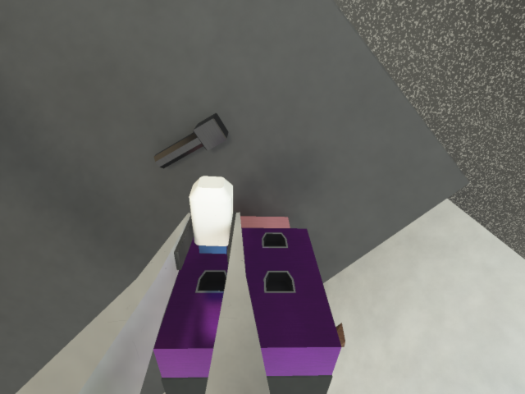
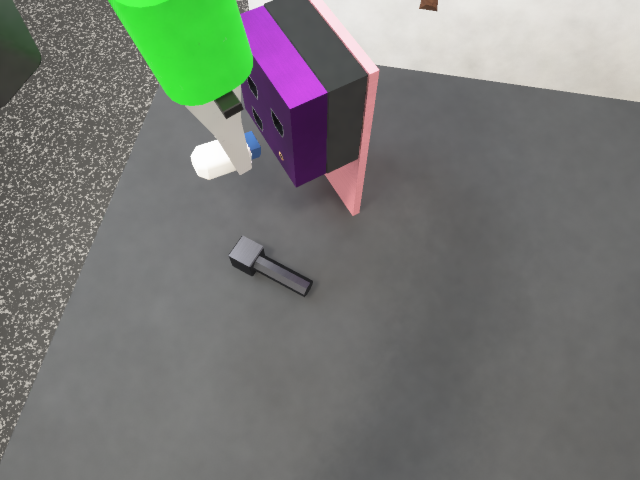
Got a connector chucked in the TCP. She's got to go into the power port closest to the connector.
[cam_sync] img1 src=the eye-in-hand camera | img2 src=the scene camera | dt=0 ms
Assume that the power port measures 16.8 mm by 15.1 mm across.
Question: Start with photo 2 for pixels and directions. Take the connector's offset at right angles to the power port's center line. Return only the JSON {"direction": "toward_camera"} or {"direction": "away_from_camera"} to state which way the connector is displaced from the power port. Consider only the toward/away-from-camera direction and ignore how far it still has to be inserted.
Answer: {"direction": "away_from_camera"}

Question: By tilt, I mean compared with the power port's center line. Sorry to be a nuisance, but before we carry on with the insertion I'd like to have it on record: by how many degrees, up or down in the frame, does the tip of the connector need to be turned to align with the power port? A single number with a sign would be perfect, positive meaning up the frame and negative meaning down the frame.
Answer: +5.4°

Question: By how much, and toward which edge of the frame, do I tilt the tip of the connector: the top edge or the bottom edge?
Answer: 5.4° toward the top edge

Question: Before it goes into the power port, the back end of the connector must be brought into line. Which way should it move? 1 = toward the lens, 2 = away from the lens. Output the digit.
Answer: 2

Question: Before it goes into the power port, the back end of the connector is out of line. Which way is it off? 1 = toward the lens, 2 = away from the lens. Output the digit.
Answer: 1

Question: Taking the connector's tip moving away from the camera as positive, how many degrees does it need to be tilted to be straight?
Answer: -4.1°

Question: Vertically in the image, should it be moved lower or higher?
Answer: Higher

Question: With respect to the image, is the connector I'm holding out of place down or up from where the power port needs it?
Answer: down
